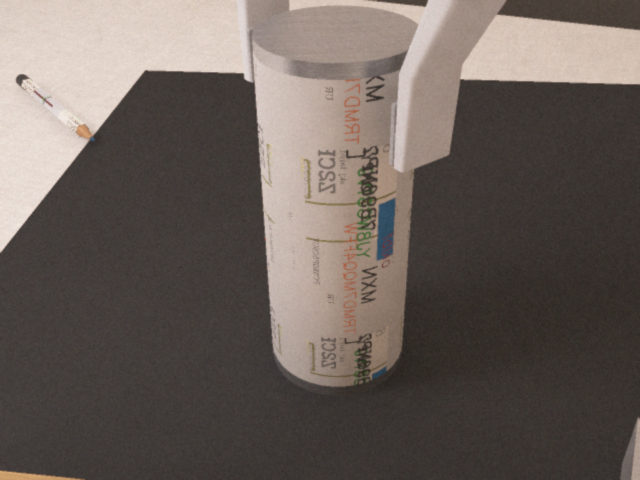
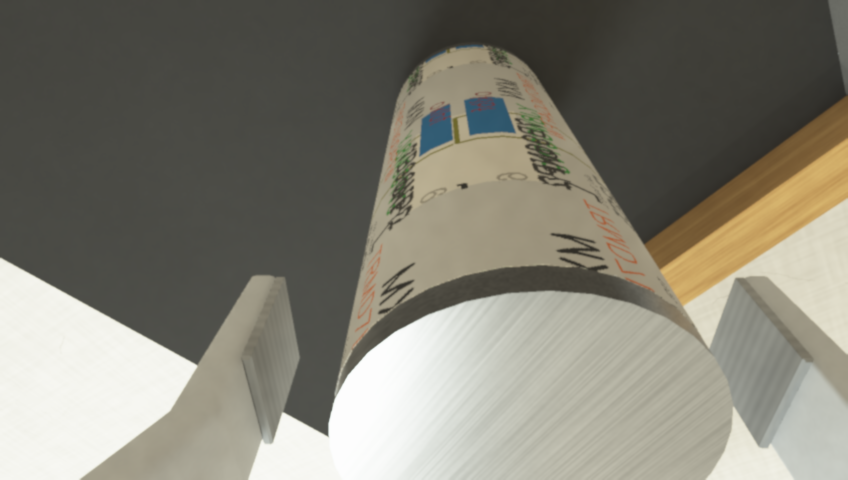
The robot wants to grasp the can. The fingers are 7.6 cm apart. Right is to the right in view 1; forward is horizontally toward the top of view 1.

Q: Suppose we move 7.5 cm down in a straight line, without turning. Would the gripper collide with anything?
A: Yes.
